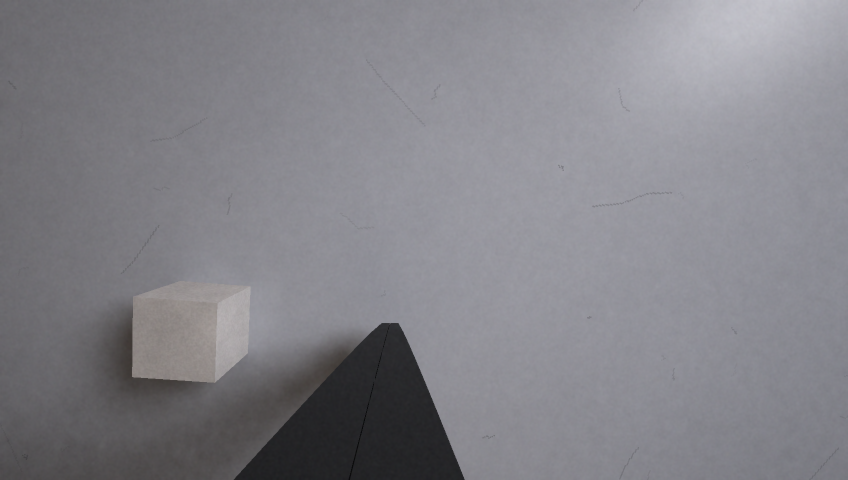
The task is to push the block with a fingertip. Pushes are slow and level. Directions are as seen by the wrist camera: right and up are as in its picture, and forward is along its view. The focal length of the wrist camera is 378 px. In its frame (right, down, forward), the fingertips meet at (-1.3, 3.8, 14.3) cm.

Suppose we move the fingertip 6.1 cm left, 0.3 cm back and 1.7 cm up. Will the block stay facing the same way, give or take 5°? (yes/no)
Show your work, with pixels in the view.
The push goes from (390, 341) to (225, 297).
In the view, it goes mostly left.
The center of mass is at (196, 327).
The push's line passes above the center of mass.
Pushing left, above the center of mass, turns it counterclockwise.
Answer: no
